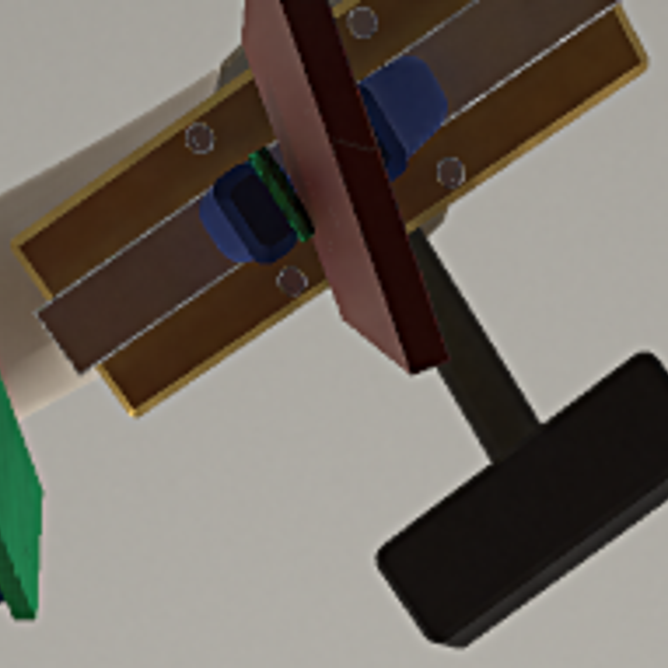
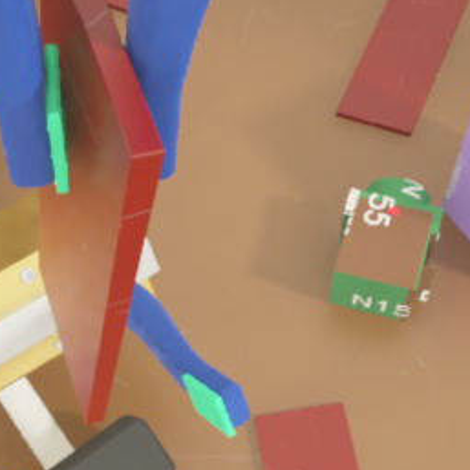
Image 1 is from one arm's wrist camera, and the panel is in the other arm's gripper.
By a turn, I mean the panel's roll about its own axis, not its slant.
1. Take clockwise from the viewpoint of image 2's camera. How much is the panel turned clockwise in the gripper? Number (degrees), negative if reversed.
-13.1

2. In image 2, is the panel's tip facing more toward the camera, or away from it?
Away

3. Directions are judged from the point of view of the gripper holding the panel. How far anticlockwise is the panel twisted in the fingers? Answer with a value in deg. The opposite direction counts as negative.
+13.1

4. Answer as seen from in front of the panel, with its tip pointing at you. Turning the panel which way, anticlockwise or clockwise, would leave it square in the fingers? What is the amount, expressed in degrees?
13.1° anticlockwise
